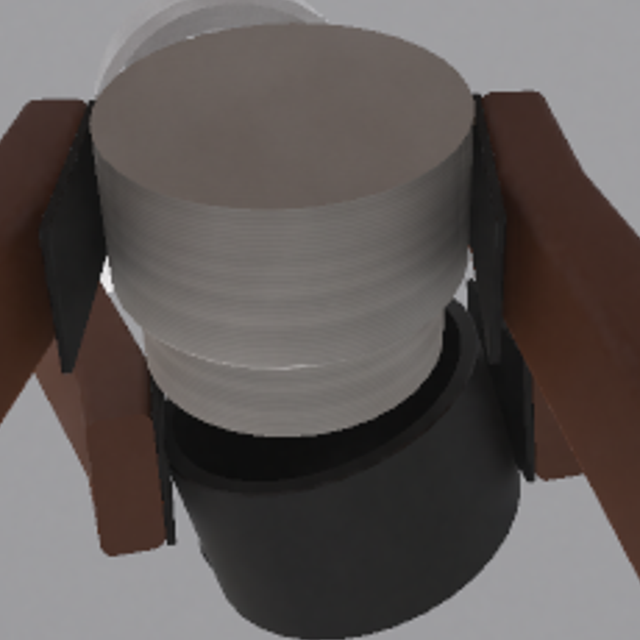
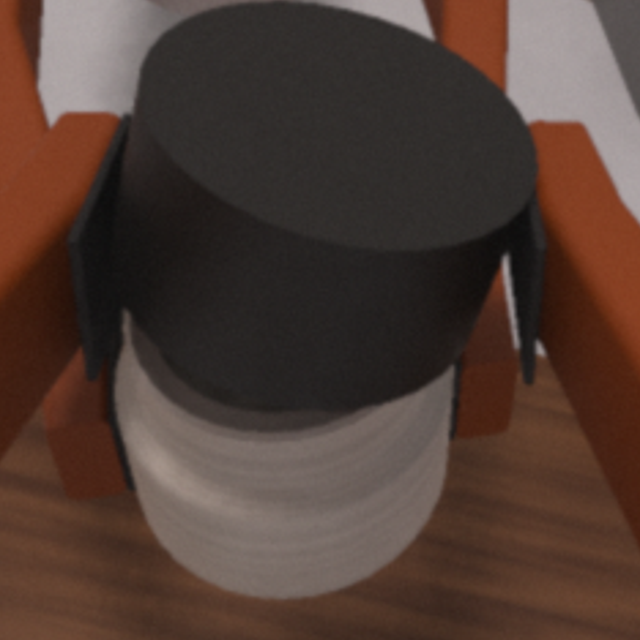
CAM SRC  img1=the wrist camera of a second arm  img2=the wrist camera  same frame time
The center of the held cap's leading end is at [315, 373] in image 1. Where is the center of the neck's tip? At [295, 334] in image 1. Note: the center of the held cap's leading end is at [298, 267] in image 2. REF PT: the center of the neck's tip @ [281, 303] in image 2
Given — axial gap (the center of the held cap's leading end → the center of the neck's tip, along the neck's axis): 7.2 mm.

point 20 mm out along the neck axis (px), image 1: [301, 448]
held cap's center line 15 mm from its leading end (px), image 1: [348, 460]
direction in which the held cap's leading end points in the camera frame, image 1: [-0.27, -0.89, -0.37]
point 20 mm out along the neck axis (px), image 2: [271, 194]
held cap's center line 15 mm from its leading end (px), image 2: [327, 172]
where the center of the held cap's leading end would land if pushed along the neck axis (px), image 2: [301, 303]
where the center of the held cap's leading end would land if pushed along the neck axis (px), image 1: [314, 331]

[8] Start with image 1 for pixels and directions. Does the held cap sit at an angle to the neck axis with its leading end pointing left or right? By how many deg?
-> 15° left

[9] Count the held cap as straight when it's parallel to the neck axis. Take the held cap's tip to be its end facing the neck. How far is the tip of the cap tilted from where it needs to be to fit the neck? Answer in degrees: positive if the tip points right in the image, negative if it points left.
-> -15°

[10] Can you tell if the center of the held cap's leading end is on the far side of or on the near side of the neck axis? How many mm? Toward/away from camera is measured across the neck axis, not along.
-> 0 mm

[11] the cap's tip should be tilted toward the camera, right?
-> yes

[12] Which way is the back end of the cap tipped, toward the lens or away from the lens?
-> Toward the lens

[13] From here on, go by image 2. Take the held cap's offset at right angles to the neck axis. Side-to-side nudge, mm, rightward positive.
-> -2 mm
